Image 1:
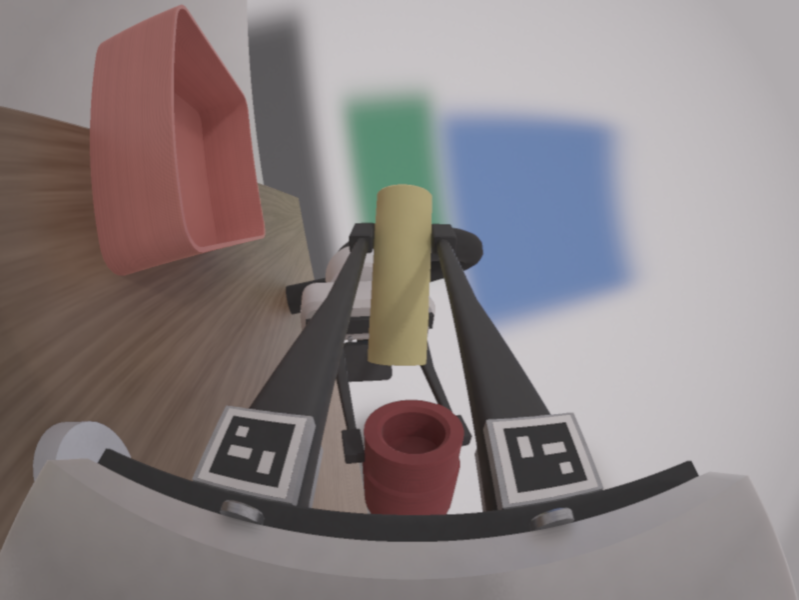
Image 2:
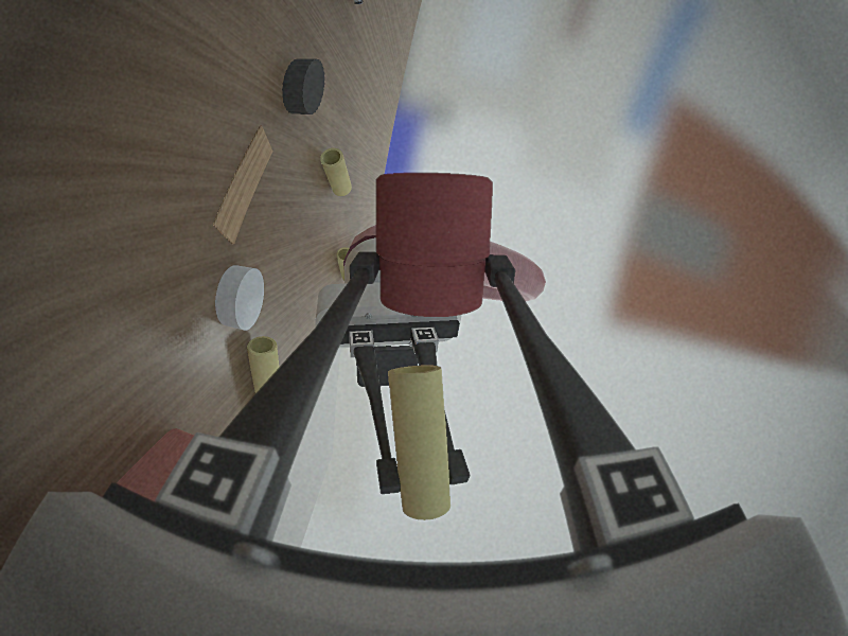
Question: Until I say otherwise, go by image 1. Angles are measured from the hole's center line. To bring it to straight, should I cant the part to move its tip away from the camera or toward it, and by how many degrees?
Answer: Tip away from the camera, 22°
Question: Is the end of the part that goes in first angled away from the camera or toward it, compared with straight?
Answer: toward
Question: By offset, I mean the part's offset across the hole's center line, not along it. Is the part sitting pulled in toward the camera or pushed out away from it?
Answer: Pushed out away from the camera, 7 mm.
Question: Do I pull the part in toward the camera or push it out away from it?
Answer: Pull it in toward the camera, 7 mm.
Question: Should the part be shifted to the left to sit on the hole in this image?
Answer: No
